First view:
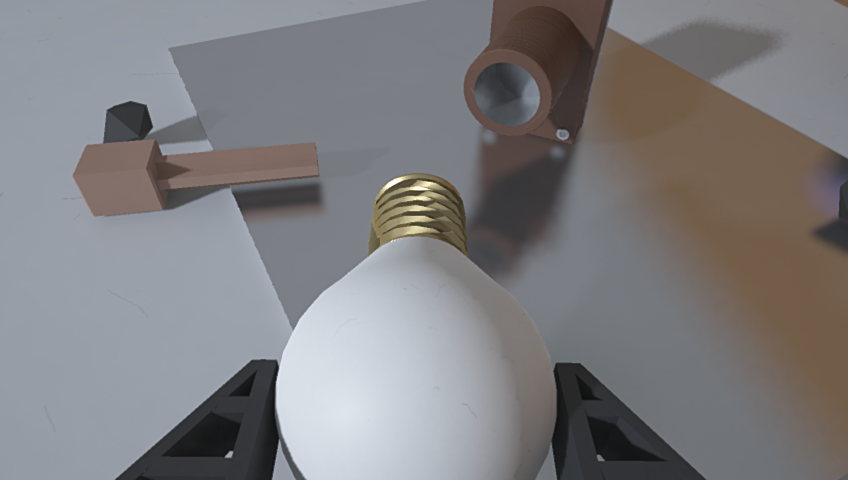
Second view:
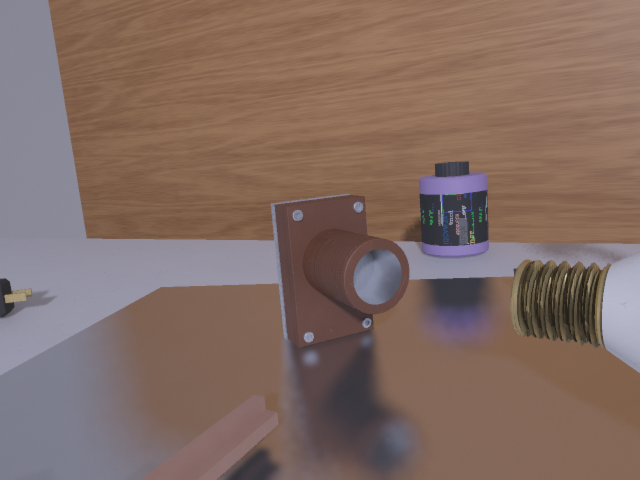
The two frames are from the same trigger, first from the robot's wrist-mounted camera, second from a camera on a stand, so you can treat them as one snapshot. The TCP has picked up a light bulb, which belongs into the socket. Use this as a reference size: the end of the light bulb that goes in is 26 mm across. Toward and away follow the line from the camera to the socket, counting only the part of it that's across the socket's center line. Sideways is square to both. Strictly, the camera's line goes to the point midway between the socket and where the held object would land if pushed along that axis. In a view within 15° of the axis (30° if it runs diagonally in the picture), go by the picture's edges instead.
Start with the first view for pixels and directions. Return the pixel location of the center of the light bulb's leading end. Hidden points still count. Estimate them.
(418, 207)
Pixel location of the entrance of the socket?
(506, 95)
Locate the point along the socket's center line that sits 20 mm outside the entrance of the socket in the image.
(488, 119)
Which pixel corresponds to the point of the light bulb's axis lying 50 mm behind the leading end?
(416, 356)
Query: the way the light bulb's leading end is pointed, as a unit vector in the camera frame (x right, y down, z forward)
[0.00, -0.68, 0.73]
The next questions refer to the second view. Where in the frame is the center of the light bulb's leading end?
(522, 297)
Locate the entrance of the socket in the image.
(378, 276)
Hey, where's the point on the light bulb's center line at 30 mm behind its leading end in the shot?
(627, 308)
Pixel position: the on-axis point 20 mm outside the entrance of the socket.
(402, 284)
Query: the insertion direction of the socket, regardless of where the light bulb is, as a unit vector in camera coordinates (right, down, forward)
[-0.43, -0.12, 0.89]
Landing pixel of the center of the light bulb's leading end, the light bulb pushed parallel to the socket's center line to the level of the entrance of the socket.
(381, 258)
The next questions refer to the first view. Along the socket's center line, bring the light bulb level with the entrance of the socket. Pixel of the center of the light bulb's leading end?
(515, 76)
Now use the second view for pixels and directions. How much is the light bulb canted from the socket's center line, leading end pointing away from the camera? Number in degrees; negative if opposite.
-22.7
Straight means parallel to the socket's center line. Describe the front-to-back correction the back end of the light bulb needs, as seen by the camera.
Leaning toward the camera
